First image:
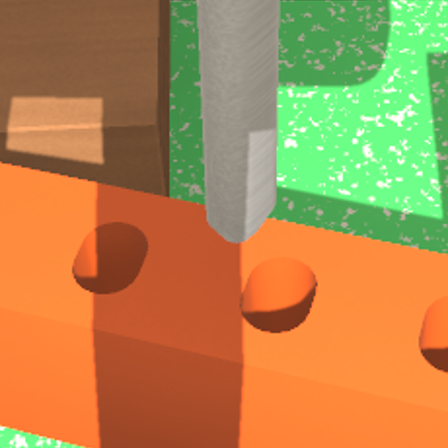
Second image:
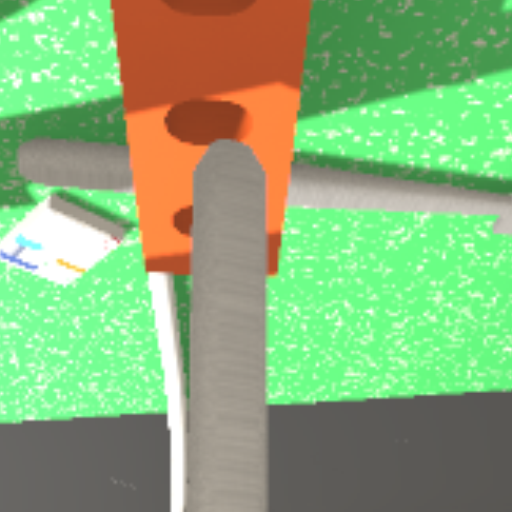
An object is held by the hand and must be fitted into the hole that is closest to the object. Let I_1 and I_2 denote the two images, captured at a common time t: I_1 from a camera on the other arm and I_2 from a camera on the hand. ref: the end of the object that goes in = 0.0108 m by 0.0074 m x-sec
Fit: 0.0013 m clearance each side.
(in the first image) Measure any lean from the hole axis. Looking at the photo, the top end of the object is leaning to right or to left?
right
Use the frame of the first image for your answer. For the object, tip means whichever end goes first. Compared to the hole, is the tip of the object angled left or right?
Left.
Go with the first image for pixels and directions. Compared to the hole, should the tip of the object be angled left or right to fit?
Right.
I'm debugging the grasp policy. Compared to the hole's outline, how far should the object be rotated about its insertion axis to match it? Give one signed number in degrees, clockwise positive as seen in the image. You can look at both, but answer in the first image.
-22°
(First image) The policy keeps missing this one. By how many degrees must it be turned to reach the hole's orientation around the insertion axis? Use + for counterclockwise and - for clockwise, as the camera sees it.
22°
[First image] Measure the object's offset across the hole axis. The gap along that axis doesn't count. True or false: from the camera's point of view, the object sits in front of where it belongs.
False
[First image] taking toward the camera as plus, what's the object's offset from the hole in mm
-5.3 mm
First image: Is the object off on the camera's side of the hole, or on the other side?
the other side
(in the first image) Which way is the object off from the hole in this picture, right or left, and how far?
Left, 4.8 mm
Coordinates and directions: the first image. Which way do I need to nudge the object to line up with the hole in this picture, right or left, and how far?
Right, 4.8 mm
